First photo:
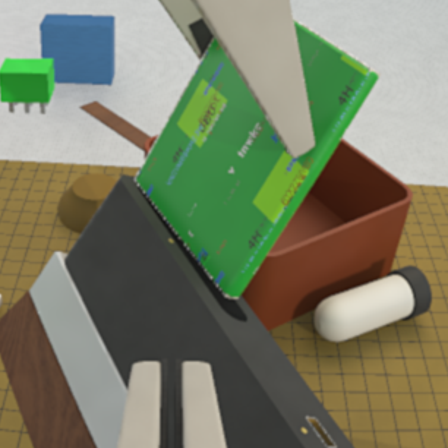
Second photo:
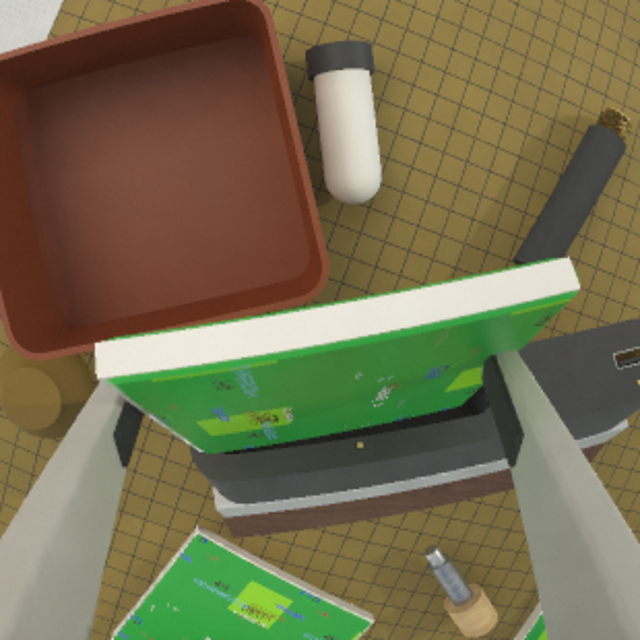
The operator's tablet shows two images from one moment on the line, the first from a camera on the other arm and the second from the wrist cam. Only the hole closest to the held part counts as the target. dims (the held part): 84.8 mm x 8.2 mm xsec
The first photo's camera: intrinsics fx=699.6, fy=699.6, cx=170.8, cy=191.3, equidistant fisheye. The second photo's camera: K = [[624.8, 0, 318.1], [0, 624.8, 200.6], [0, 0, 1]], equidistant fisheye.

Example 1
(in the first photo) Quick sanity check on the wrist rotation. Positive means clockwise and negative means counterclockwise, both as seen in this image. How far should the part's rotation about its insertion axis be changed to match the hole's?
2.0°
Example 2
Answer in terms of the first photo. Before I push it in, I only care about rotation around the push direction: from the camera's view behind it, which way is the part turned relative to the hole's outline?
Counterclockwise
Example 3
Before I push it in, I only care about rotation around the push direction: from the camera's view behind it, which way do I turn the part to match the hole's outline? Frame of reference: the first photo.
Clockwise
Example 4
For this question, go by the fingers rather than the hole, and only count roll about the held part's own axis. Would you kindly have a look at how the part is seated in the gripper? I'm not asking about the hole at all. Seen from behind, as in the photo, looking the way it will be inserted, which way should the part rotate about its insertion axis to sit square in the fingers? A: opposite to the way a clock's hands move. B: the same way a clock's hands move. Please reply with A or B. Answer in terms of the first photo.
B
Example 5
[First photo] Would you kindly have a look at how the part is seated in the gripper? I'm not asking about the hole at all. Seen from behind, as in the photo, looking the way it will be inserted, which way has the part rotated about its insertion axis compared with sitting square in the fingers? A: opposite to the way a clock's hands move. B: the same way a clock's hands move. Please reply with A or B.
A
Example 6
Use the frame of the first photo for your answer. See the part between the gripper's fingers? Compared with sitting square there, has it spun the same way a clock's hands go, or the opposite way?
It has spun the opposite way to a clock's hands, by 10.8°.
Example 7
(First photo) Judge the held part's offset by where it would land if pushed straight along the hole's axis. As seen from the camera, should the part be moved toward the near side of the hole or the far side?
near
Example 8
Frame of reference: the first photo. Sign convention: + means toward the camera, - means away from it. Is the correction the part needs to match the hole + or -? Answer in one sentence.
The correction is +.
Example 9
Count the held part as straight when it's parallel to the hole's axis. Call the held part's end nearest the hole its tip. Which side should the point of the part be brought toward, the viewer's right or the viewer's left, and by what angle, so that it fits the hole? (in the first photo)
The viewer's left, 5.1°
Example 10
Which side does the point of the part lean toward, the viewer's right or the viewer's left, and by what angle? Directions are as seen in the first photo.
The viewer's right, 5.1°
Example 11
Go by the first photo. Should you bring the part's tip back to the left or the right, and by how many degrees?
The left, 5.1°
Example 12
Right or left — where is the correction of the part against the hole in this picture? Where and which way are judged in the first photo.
Right
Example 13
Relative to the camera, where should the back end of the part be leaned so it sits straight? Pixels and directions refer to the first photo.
Away from the camera
